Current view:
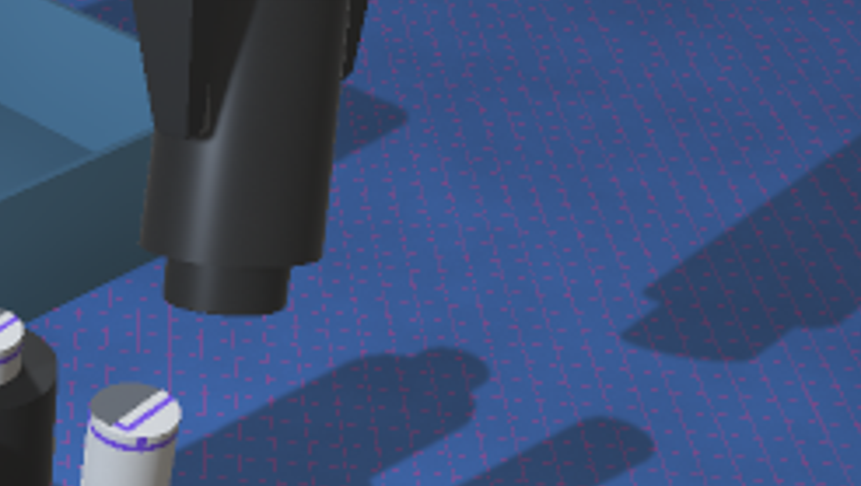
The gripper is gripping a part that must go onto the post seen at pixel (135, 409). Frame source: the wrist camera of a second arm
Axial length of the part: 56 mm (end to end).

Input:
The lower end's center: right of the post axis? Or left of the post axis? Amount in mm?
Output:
Right, 12.5 mm
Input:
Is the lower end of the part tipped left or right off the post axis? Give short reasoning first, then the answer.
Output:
Lower end at [223, 302]
50 mm back along its center line: [256, 24]
If it were straight, that would be at [268, 51]
The difference has a component of 14.2 px left
At about 5.99 px/mm, that's 14.2 / 5.99 = 2.4 mm
Its upper end leans asin(2.4 / 50) = 3° that way, so its lower end points right
Answer: Right
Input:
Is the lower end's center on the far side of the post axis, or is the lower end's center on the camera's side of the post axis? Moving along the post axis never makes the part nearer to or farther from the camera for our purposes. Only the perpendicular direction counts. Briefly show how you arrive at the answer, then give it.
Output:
Lower end at [223, 302], post at [135, 409]
Gap along the axis ≈ 4.0 mm
Pushed straight on, it lands at [220, 319]
Its miss has a component of 100.2 px away from the camera
Scale that way ≈ 3.17 px/mm
Offset = 100.2 / 3.17 = 31.6 mm
Answer: Far side
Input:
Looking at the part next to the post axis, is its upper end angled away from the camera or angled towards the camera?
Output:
Away
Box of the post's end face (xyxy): [90, 383, 180, 437]
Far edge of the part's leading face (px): [225, 289]
